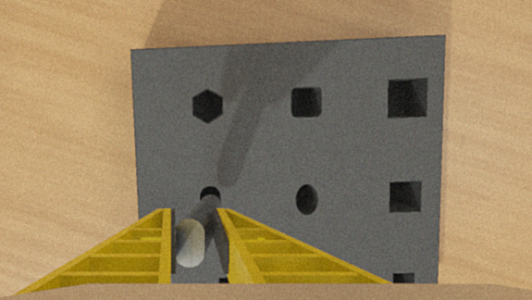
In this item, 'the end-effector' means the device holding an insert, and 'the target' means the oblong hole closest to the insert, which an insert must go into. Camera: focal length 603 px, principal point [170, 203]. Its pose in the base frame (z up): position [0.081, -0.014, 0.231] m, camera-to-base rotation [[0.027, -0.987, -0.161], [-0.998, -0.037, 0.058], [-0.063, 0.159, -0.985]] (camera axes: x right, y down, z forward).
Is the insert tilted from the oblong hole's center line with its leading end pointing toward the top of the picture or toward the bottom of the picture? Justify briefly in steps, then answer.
Leading end at [210, 212]
50 mm back along its center line: [191, 239]
If it were straight, that would be at [211, 249]
The difference has a component of 9.3 px toward the top of the picture
At about 4.16 px/mm, that's 9.3 / 4.16 = 2.2 mm
Its back end leans asin(2.2 / 50) = 3° that way, so its leading end points toward the bottom of the picture
=> down
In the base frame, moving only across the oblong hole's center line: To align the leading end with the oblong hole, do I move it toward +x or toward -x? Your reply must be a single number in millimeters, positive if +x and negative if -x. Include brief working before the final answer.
Move to the right ≈ 0.0 mm, along [0.03, -1.00, 0.00]
Move toward the bottom of the picture ≈ -0.7 mm, along [-1.00, -0.03, 0.00]
x: 0.0 × 0.03 + -0.7 × -1.0 = 0.7 mm
=> 0.7
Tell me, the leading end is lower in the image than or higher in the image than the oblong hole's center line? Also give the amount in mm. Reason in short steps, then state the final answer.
Leading end at [210, 212], oblong hole at [210, 202]
Gap along the axis ≈ 15.1 mm
Pushed straight in, it lands at [210, 204]
Its miss has a component of 2.1 px toward the bottom of the picture
Scale that way ≈ 2.9 px/mm
Offset = 2.1 / 2.9 = 0.7 mm
=> lower, 0.7 mm
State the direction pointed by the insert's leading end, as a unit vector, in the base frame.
[-0.04, -0.09, -0.99]
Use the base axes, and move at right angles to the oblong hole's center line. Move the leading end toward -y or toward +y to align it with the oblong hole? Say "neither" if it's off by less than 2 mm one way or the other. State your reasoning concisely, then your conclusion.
Move to the right ≈ 0.0 mm, along [0.03, -1.00, 0.00]
Move toward the bottom of the picture ≈ -0.7 mm, along [-1.00, -0.03, 0.00]
y: 0.0 × -1.0 + -0.7 × -0.03 = 0.0 mm
=> neither
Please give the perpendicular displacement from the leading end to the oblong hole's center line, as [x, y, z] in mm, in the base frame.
[0.7, 0.1, 0.0]
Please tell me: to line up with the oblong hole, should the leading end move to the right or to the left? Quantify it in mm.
0.0 mm
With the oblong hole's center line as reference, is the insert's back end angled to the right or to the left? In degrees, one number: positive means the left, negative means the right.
5
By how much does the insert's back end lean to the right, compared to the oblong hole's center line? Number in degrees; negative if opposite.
-5
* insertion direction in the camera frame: [0.06, -0.16, 0.99]
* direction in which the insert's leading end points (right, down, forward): [0.15, -0.11, 0.98]
